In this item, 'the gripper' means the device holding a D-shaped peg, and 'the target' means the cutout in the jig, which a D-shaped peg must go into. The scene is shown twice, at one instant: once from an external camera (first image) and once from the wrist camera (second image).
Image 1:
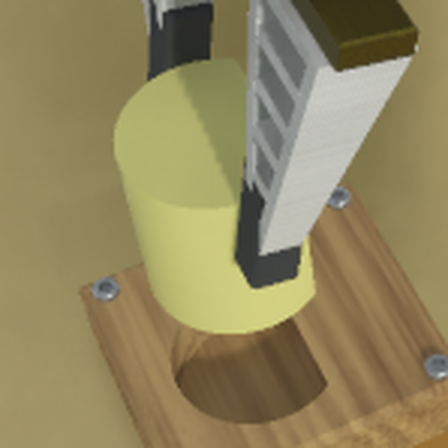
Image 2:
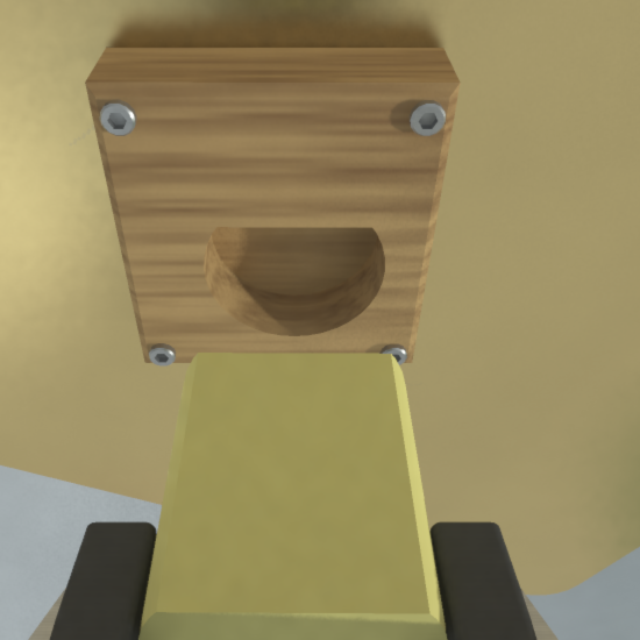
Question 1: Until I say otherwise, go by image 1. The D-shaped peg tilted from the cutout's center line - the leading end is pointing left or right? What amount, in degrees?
Right, 0.1°
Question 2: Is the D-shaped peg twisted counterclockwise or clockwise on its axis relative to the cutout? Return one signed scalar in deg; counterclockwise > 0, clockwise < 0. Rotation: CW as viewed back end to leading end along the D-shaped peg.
0.0
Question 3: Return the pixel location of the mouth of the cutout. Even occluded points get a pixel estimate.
(255, 350)
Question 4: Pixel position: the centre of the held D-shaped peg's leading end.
(238, 259)
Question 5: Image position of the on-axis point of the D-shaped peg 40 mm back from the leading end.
(215, 137)
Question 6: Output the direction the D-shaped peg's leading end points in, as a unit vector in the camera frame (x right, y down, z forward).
[0.00, 0.63, 0.78]
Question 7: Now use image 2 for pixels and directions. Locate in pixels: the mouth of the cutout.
(294, 270)
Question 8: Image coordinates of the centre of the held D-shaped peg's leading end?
(294, 397)
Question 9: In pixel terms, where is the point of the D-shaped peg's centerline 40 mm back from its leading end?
(293, 635)
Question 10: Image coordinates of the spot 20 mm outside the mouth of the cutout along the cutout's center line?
(294, 334)
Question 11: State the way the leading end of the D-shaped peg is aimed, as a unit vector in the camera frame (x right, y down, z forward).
[0.01, -0.66, 0.75]
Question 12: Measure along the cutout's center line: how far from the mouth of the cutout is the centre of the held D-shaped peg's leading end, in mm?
35.9 mm
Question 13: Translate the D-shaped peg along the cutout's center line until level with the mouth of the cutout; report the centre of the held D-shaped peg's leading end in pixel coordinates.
(294, 270)
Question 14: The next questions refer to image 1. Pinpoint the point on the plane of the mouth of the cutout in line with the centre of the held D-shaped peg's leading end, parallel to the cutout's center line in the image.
(255, 350)
